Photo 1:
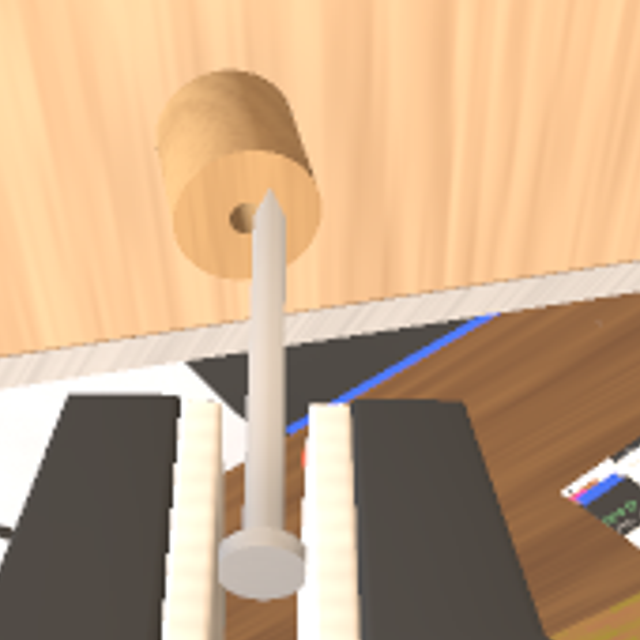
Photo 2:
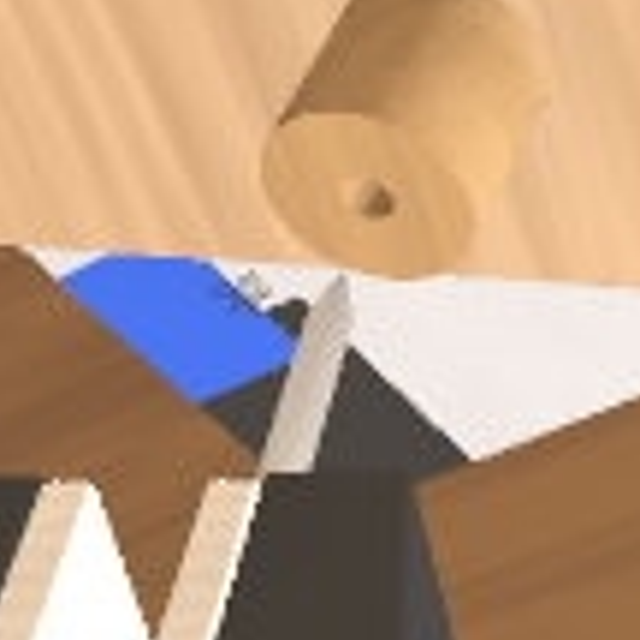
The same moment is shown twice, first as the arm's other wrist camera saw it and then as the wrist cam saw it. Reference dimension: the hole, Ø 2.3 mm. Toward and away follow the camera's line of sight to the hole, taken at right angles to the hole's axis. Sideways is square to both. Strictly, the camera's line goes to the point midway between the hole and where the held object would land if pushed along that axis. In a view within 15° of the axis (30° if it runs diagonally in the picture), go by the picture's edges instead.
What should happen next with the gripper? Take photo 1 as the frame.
Swing the gripped pin's back end 11° to the right, pivoting on its tip. Shift the gripped pin 1.7 mm to the left and 2.6 mm away from the viewer. Then guide it straight in.

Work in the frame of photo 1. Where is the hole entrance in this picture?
[248, 218]

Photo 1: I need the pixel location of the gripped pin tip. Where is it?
[270, 191]

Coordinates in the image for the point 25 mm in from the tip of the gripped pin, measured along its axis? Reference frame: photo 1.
[263, 525]

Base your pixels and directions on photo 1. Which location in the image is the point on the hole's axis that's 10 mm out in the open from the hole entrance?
[276, 322]

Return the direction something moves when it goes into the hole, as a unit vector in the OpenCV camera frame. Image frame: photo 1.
[-0.17, -0.75, 0.64]

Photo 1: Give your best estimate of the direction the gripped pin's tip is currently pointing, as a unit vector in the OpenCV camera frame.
[0.02, -0.79, 0.62]

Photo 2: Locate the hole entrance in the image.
[367, 198]

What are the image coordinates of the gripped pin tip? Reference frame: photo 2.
[343, 273]

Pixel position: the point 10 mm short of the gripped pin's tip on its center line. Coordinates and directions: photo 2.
[292, 444]

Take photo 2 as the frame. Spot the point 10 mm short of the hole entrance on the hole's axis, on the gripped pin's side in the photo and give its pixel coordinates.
[273, 371]

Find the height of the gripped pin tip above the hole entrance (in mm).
1.6 mm

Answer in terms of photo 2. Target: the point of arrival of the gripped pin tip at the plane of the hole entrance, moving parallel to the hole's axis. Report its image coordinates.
[358, 246]

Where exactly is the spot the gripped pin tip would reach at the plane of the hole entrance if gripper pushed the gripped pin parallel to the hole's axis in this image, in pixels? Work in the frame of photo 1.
[265, 175]
